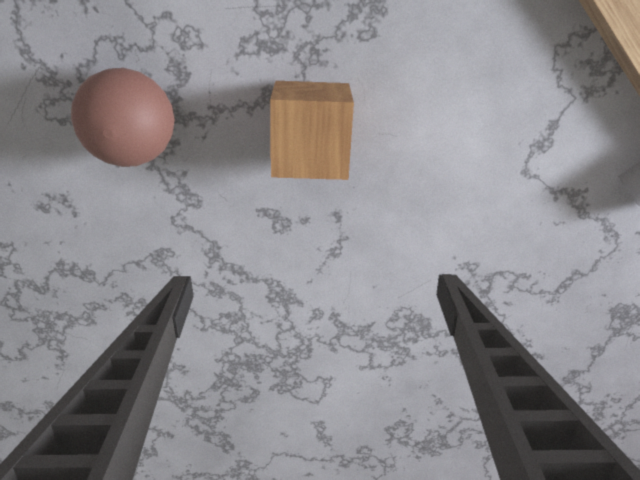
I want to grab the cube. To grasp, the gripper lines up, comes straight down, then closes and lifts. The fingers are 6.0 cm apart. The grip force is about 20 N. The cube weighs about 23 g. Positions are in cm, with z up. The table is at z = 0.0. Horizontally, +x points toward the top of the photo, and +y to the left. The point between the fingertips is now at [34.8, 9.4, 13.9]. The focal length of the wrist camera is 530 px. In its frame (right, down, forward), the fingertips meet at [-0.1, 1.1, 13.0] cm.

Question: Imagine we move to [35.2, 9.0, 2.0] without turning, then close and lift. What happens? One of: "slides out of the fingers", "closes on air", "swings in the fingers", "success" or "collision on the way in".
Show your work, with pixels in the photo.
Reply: Open fingertips: [254, 125] and [392, 124]
Their height above the table: 2.0 cm
Way in: clear.
The fingers overlap it by 1.3 cm from their tips.
Width at the pads: 3.4 cm
Once gripped, the pads press on it head-on.
Weight: about 23 g
Center of mass: [311, 128], 0.3 cm horizontally from the middle of where it's gripped
The pads can hold that.
Answer: success
